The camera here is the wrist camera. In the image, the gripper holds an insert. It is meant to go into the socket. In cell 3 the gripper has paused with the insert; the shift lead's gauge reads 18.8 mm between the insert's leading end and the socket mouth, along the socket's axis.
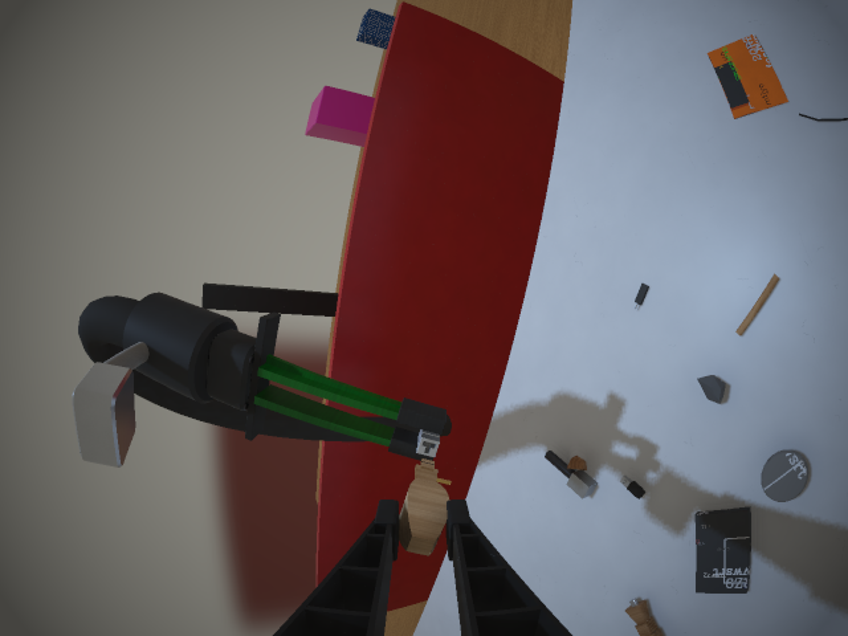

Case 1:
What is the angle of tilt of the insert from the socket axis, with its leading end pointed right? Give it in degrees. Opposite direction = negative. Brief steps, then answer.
Leading end at x=426, y=464
50 mm back along its center line: x=422, y=523
If it were straight, that would be at x=422, y=523
The difference has a component of 0.0 px left
At about 2.3 px/mm, that's 0.0 / 2.3 = 0.0 mm
Its tail end leans asin(0.0 / 50) = 0° that way
Answer: 0
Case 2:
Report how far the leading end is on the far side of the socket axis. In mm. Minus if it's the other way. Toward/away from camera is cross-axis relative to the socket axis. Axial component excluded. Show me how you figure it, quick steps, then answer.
Leading end at x=426, y=464, socket at x=428, y=447
Gap along the axis ≈ 18.8 mm
Pushed straight in, it lands at x=427, y=448
Its miss has a component of 0.1 px away from the camera
Scale that way ≈ 1.42 px/mm
Offset = 0.1 / 1.42 = 0.1 mm
Answer: 0.1
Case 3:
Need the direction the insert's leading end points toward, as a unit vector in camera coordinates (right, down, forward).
[0.05, -0.16, 0.99]
